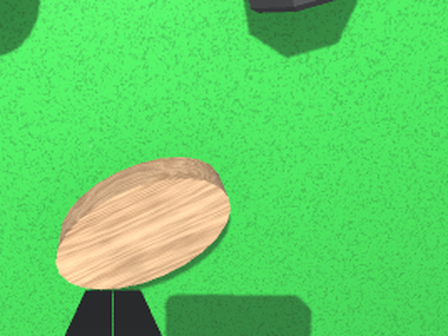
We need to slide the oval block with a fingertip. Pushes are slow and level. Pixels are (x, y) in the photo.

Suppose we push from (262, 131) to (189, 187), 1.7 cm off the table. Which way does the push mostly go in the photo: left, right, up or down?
left

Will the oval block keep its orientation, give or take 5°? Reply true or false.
true
